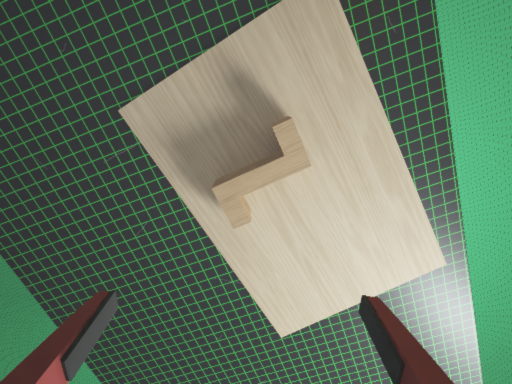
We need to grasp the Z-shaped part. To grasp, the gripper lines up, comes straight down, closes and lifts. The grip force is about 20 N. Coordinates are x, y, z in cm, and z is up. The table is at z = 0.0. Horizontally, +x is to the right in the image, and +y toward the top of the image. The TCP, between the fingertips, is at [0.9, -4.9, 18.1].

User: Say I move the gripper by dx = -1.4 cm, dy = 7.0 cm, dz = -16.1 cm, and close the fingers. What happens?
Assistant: A finger hits the Z-shaped part on the way in.
